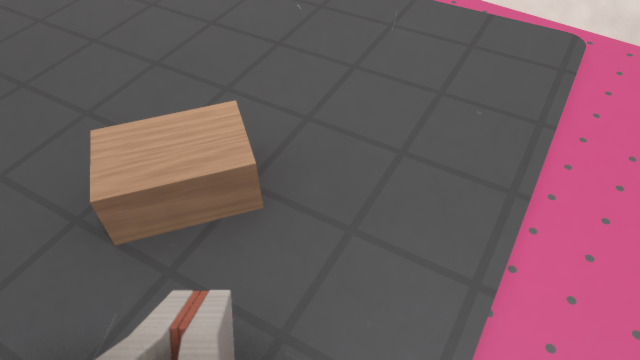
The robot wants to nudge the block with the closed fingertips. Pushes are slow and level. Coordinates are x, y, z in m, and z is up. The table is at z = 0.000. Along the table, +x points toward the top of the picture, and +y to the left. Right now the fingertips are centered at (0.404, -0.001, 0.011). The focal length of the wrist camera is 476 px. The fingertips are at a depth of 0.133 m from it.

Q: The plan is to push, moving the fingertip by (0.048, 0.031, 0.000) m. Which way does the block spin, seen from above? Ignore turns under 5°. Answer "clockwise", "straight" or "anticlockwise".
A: clockwise

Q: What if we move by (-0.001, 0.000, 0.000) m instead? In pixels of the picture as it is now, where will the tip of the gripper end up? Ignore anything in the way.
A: (202, 332)

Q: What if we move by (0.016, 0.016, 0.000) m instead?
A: (160, 276)
